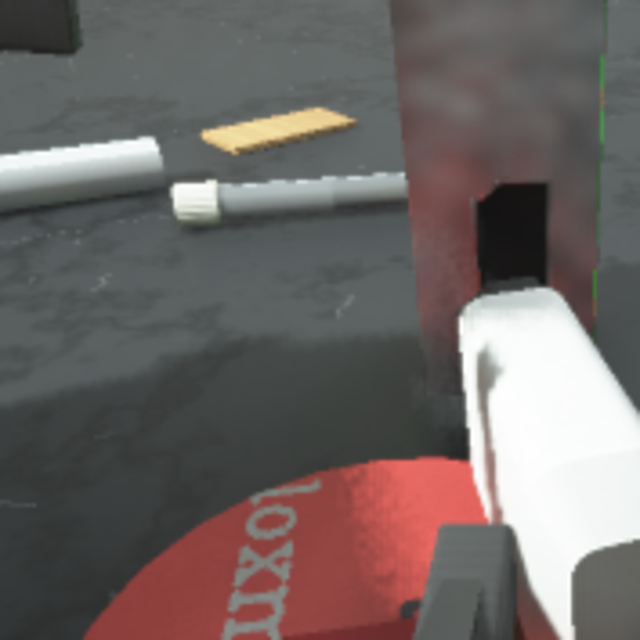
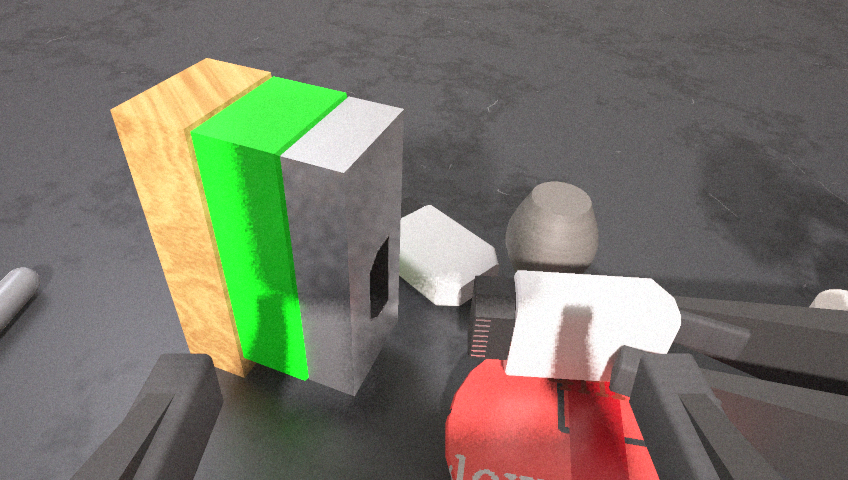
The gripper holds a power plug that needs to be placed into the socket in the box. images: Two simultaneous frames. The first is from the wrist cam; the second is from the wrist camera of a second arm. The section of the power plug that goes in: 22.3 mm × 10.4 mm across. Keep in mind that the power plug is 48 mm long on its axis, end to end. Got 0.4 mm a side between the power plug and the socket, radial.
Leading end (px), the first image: [500, 354]
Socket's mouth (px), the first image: [512, 252]
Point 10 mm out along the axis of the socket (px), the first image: [506, 280]
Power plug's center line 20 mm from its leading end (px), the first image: [538, 440]
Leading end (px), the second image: [471, 321]
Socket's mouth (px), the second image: [379, 282]
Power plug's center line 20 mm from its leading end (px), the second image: [551, 326]
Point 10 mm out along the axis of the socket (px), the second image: [415, 294]
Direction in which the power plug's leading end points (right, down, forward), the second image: [-1.00, -0.06, 0.02]
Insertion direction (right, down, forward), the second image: [-0.93, -0.26, 0.25]
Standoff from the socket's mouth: 25.0 mm
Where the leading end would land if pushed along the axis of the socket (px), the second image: [379, 292]
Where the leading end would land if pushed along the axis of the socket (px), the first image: [514, 273]
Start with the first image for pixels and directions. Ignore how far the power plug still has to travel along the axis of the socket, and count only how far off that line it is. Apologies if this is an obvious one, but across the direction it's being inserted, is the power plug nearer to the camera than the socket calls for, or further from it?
further
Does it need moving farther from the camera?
No.
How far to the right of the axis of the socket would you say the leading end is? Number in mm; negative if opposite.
1.0
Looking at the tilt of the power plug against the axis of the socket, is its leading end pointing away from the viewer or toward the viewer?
Away
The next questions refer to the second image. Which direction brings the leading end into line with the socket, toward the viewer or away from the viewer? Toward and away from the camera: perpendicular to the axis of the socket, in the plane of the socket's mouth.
Toward
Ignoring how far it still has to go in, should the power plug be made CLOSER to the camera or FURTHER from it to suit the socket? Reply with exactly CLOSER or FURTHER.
CLOSER
